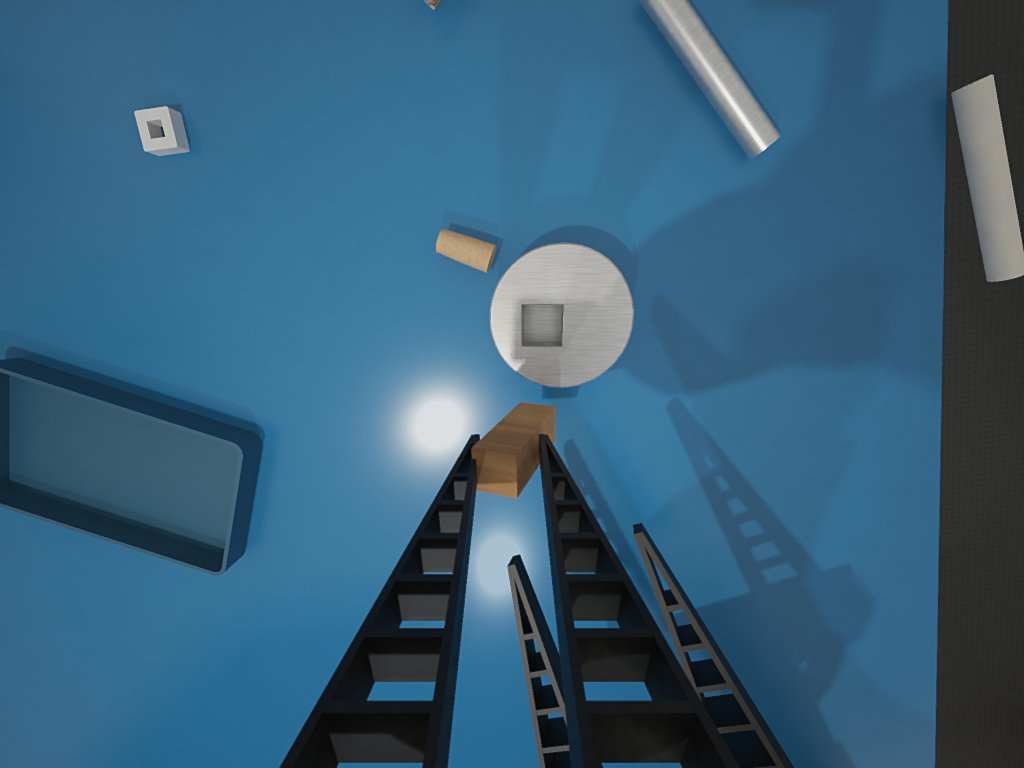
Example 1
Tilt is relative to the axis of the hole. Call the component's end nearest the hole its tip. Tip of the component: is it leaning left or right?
Right.
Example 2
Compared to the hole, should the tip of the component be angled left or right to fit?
Left.
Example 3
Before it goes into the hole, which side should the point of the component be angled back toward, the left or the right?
It should be angled back toward the left.
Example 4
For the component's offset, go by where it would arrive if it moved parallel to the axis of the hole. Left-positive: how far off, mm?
1 mm
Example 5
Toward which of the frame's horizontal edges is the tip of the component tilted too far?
Toward the top edge
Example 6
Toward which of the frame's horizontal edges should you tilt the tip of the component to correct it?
Toward the bottom edge
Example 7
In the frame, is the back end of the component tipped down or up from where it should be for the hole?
down
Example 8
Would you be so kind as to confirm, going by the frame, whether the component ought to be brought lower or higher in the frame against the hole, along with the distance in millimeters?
Higher, 45 mm
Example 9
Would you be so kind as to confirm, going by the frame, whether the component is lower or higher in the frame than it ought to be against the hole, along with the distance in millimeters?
Lower, 45 mm
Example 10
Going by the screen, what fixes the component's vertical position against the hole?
Bring it higher
